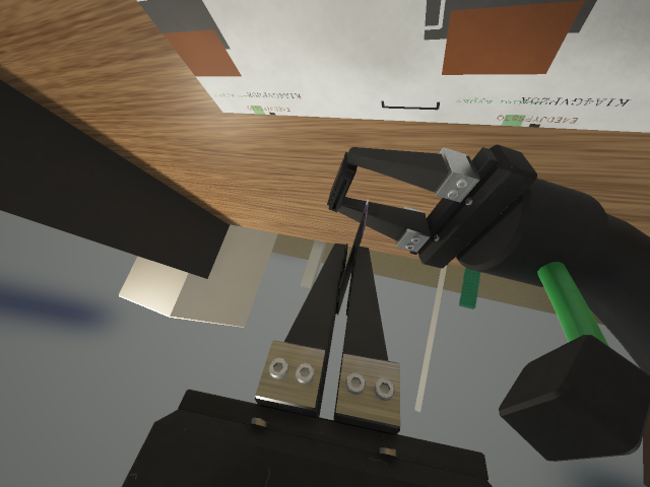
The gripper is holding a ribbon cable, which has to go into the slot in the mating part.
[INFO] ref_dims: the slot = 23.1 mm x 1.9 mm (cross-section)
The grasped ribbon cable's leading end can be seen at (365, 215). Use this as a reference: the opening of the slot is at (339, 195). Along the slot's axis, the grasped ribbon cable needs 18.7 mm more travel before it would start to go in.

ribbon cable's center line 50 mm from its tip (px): (340, 295)
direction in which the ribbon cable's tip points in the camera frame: [0.31, -0.72, 0.63]
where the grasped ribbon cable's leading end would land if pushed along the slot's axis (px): (368, 194)
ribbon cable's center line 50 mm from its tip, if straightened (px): (356, 295)
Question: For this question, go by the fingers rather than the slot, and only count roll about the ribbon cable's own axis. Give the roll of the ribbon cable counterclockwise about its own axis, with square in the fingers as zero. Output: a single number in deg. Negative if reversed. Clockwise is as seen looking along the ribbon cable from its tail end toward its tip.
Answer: 0
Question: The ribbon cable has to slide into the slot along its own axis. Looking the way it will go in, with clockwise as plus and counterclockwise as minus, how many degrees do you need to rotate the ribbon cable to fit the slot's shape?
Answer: +16°
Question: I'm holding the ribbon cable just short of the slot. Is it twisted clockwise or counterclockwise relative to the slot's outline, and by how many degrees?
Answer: Counterclockwise, 16 degrees.
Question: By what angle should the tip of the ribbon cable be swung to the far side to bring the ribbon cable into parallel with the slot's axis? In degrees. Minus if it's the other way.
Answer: 3
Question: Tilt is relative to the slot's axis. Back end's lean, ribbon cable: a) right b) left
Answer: b
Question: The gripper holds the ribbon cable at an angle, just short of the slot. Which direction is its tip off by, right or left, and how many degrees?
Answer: Right, 7 degrees
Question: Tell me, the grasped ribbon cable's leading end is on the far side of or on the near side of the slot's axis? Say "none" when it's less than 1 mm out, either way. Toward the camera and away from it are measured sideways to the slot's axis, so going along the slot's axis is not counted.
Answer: near side
